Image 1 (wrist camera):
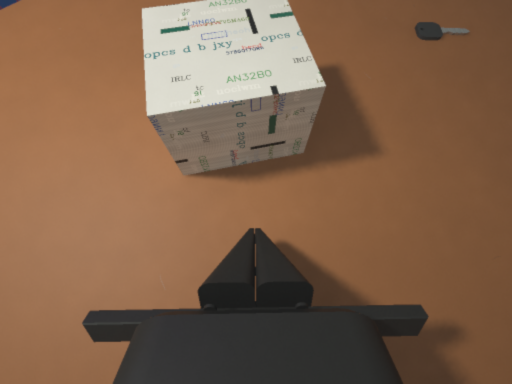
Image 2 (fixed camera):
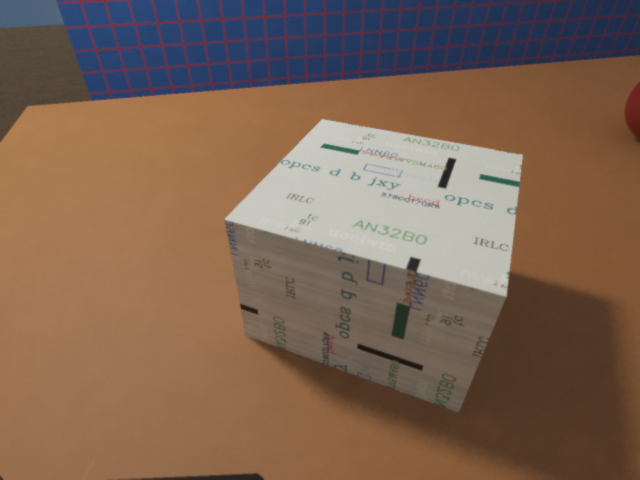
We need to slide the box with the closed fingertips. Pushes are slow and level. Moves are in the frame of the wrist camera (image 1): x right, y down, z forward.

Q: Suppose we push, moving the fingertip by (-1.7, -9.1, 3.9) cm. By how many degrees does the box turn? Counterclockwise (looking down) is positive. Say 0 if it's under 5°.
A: 0
